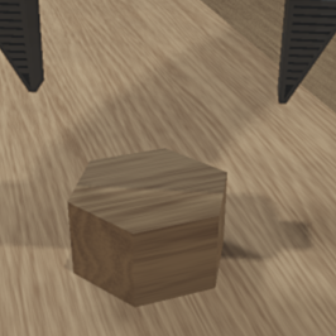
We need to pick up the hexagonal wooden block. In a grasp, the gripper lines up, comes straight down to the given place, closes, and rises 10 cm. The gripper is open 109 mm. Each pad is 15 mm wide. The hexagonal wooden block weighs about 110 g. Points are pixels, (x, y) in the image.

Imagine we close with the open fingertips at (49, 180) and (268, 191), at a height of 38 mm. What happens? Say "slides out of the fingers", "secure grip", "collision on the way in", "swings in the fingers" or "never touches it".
secure grip
